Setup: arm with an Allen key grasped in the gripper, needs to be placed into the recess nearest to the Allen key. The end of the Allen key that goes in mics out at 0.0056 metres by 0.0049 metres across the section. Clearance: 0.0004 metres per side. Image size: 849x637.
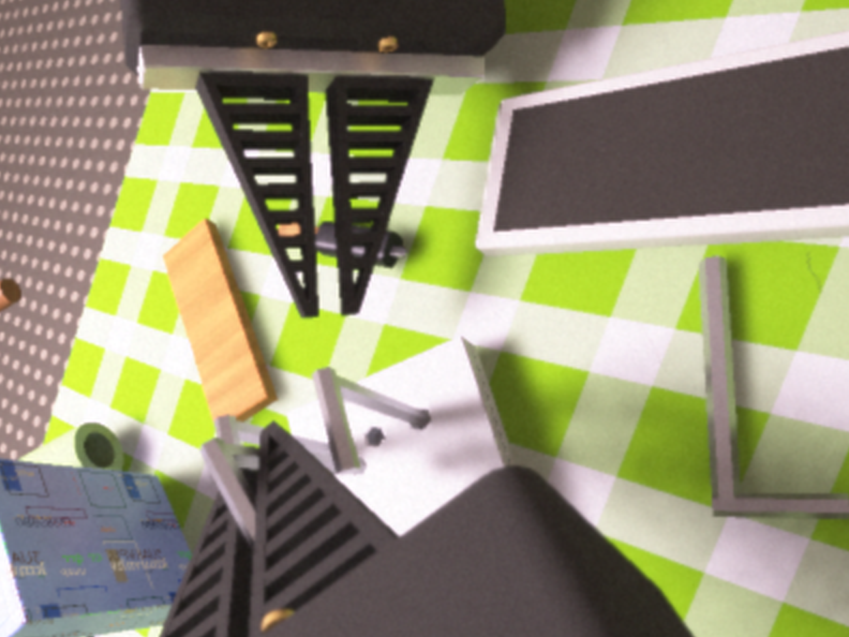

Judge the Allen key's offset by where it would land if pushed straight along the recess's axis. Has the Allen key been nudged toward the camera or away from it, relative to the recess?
Toward it
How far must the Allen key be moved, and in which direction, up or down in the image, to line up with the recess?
9.9 mm up
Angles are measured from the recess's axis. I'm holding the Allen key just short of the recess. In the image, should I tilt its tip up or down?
Down
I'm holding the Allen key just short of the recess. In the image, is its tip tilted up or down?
Up
